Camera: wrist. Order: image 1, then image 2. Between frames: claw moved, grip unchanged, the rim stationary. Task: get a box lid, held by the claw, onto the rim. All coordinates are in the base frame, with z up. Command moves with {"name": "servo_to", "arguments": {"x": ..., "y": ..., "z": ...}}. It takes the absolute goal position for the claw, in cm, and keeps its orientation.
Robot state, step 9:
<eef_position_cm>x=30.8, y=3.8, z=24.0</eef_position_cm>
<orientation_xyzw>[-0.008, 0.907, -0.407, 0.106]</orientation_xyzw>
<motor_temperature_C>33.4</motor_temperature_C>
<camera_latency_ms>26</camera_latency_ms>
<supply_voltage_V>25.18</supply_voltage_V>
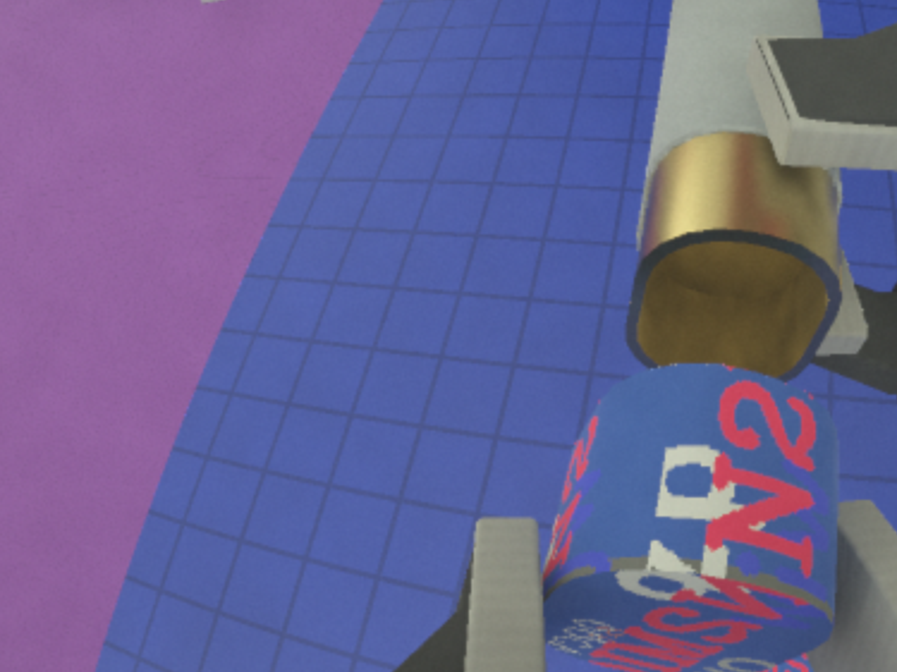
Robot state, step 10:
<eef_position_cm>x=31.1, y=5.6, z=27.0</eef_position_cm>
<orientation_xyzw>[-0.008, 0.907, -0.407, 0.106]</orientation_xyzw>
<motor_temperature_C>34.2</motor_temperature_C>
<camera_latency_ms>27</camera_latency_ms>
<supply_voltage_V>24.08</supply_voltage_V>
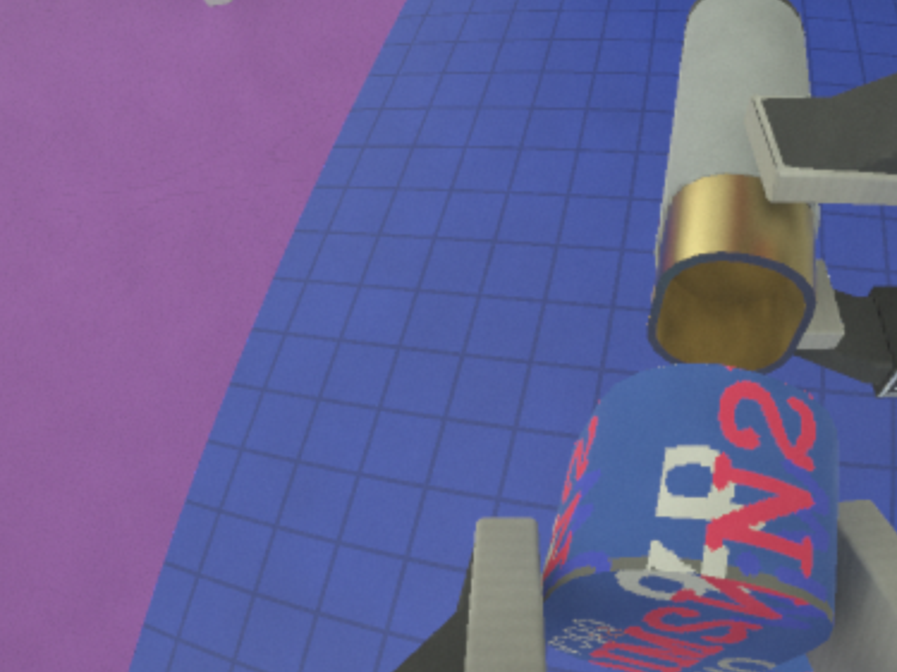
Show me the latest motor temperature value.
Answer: 34.2 C

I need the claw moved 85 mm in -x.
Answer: {"name": "servo_to", "arguments": {"x": 22.6, "y": 5.6, "z": 27.0}}

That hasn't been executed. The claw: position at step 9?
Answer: x=30.8, y=3.8, z=24.0
